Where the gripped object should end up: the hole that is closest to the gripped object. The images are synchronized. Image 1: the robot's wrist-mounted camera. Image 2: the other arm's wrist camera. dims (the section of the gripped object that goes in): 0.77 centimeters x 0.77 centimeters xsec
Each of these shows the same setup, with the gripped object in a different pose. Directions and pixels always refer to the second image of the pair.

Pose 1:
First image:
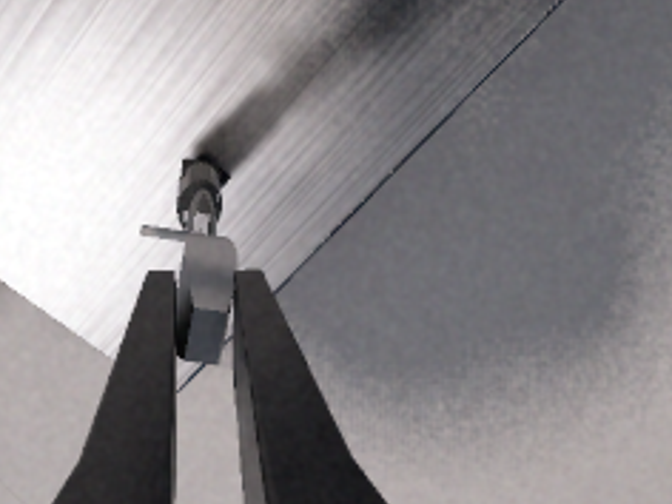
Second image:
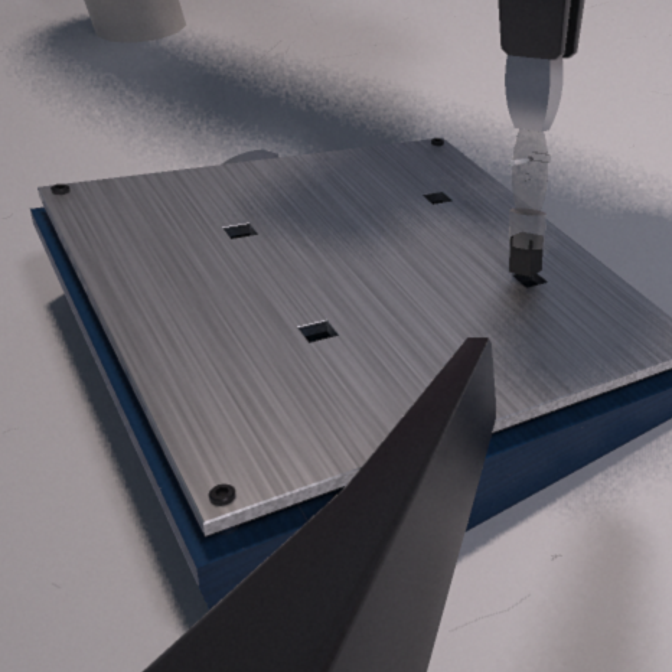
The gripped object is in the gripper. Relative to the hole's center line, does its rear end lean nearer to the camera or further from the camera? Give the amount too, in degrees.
13 degrees further
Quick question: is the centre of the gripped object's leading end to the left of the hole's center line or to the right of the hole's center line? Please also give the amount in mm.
1.8 mm left
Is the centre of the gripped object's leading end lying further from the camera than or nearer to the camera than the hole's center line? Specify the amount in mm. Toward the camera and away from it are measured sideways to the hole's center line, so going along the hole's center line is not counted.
0.5 mm nearer
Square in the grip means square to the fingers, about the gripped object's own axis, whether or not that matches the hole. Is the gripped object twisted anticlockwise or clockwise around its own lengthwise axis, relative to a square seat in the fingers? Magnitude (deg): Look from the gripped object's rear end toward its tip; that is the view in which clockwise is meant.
10 degrees clockwise
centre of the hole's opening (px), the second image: [530, 278]
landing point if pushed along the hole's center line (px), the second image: [524, 279]

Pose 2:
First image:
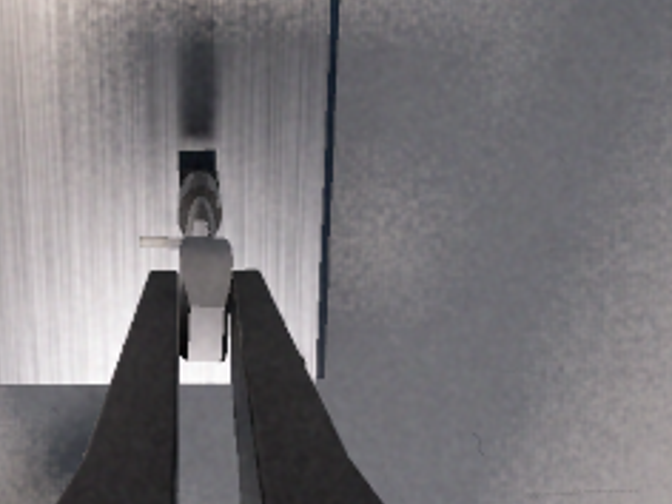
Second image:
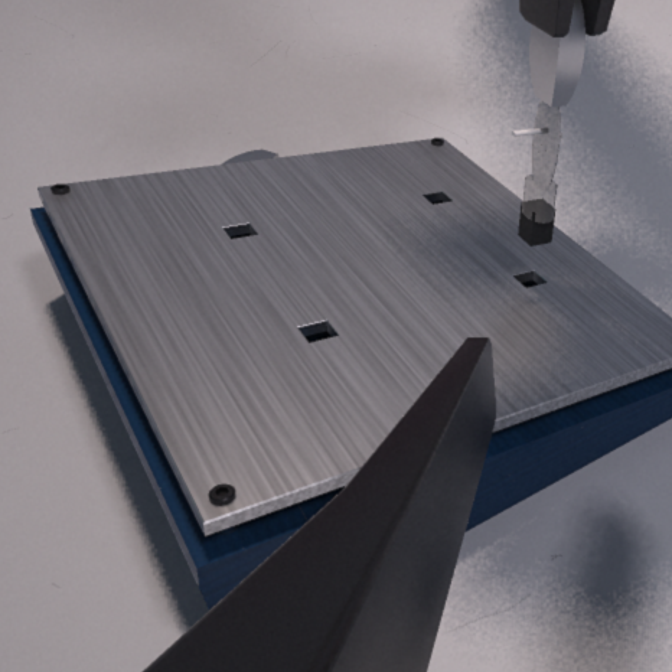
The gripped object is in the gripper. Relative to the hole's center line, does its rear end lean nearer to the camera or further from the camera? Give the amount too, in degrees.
0 degrees
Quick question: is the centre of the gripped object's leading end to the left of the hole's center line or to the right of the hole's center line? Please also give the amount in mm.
0.0 mm
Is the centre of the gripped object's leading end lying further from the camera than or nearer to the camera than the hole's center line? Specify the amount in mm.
0.1 mm further
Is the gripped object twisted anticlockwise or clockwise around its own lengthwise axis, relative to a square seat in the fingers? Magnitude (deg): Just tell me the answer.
3 degrees clockwise
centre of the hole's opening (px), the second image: [530, 278]
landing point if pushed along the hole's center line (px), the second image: [530, 278]

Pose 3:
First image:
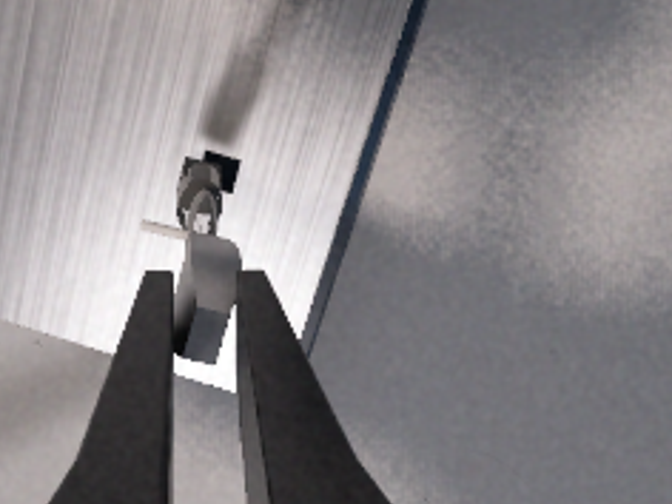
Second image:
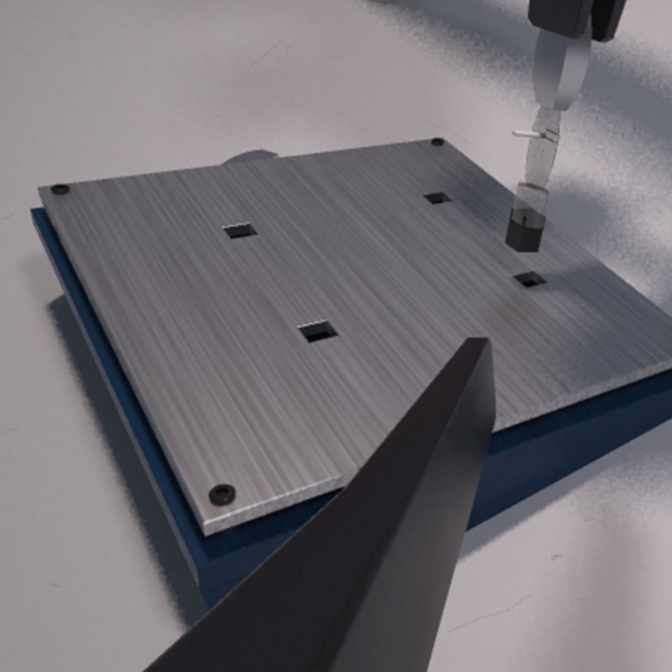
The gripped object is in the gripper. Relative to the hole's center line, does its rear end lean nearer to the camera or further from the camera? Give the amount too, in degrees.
10 degrees further
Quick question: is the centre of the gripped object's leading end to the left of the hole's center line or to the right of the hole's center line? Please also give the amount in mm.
3.8 mm left
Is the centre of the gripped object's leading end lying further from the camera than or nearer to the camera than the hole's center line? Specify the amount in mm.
0.1 mm nearer
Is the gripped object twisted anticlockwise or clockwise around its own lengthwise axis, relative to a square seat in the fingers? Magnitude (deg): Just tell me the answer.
15 degrees clockwise
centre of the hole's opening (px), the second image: [530, 278]
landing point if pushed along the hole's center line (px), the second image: [518, 277]

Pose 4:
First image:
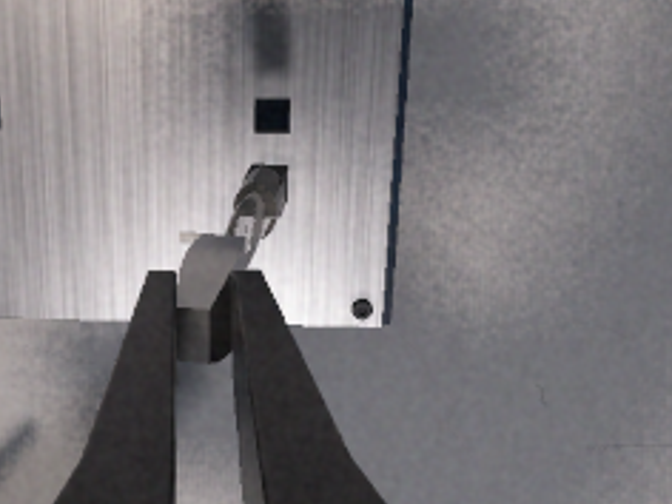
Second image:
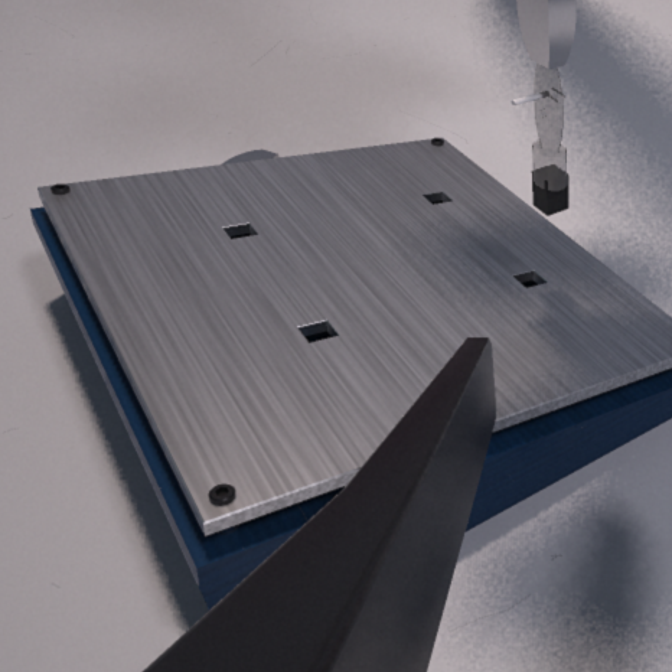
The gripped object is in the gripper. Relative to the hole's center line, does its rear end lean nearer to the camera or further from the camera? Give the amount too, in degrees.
5 degrees nearer
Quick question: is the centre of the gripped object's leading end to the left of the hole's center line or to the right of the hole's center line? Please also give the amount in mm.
3.7 mm right
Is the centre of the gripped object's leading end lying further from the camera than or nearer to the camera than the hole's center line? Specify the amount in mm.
5.6 mm nearer
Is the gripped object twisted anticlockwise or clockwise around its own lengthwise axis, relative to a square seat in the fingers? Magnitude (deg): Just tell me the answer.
0 degrees
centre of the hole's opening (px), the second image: [530, 278]
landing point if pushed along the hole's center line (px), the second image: [540, 289]

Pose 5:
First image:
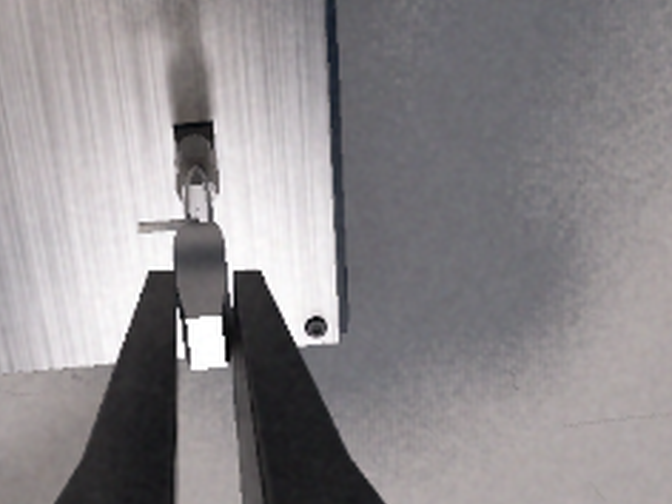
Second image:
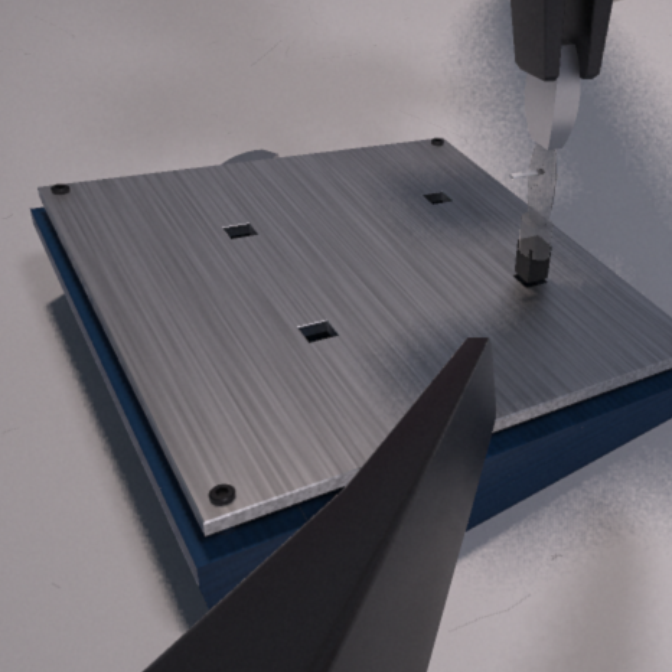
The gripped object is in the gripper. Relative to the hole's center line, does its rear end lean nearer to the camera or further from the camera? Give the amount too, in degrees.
0 degrees
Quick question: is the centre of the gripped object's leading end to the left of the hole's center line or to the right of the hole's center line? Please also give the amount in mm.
0.1 mm right
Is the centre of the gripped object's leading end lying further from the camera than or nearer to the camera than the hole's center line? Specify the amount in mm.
0.2 mm nearer
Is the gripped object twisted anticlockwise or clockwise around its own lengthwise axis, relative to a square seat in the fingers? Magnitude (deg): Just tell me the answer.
6 degrees anticlockwise
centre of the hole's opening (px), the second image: [530, 278]
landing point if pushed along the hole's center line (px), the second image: [530, 279]
